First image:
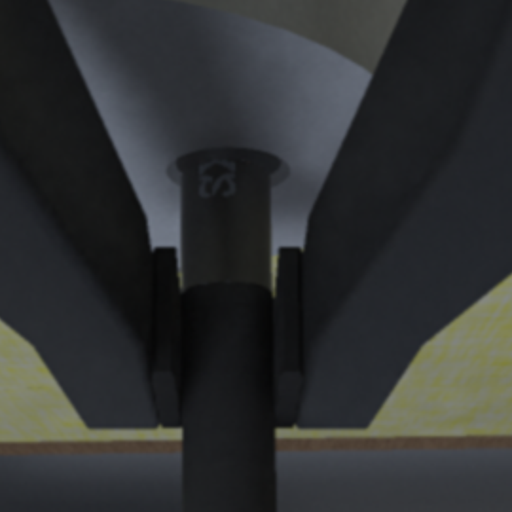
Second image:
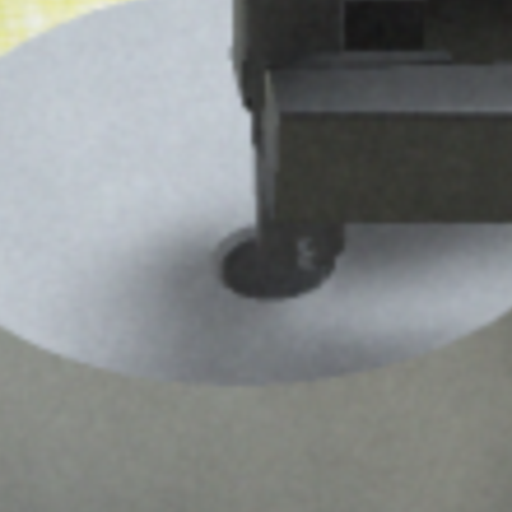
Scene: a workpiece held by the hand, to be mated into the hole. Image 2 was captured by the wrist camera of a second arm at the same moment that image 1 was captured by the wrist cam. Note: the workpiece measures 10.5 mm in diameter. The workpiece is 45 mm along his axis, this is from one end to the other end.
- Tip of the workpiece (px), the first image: (225, 175)
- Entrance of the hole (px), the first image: (228, 172)
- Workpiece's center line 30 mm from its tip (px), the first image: (228, 430)
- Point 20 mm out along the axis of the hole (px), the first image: (229, 336)
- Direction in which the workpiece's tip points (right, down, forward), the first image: [-0.01, -0.99, 0.17]
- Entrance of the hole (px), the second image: (273, 260)
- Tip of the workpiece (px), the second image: (301, 243)
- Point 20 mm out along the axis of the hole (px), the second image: (265, 115)
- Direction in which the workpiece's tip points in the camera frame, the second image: [-0.02, 0.67, 0.74]
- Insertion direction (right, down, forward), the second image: [-0.01, 0.67, 0.74]
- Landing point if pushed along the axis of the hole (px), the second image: (302, 255)
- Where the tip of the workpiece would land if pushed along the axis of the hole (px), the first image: (225, 160)
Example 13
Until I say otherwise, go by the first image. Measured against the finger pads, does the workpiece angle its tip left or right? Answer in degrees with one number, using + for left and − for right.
+1
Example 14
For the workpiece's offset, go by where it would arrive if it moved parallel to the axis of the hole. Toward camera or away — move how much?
4 mm away from the camera.
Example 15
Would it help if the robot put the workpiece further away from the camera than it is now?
Yes
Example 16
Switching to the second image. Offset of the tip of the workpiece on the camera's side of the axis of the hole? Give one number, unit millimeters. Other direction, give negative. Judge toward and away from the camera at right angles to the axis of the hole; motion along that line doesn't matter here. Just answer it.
-1
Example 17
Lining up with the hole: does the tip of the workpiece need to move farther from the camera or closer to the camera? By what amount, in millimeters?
Closer, 1 mm
